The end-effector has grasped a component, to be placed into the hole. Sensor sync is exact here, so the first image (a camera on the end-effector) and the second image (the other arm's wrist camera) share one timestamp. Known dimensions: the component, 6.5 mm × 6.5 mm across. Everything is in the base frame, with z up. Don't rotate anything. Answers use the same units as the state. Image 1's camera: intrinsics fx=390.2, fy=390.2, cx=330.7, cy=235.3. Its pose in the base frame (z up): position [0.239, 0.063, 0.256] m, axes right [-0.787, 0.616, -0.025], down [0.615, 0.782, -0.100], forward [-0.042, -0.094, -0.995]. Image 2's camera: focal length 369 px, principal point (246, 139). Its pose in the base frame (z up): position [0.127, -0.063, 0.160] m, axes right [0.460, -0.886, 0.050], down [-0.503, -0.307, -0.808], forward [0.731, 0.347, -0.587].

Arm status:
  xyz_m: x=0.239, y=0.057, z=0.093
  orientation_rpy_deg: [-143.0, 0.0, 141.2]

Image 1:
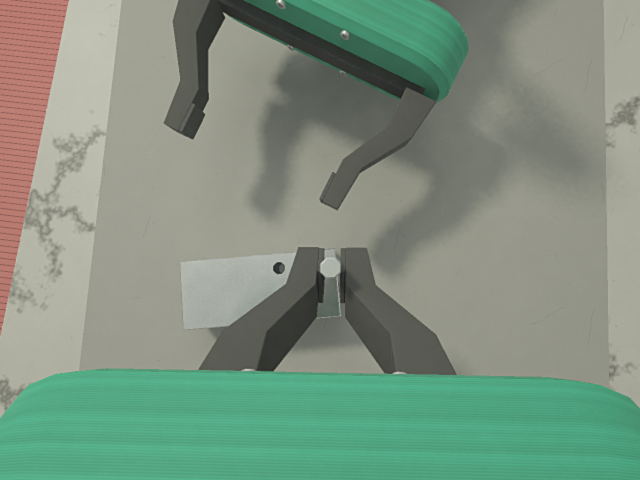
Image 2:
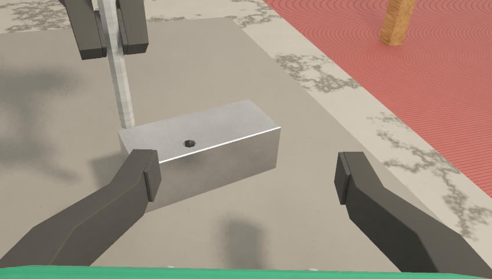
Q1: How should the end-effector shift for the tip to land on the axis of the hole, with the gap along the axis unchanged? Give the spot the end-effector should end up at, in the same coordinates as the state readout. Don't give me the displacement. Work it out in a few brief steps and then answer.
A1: Now at x=0.239, y=0.057, z=0.093
Move by x=0.026, y=-0.018, z=0.000
x: 0.239 + 0.026 = 0.265
y: 0.057 - 0.018 = 0.039
z: 0.093 + 0.000 = 0.093
Answer: x=0.265, y=0.039, z=0.093
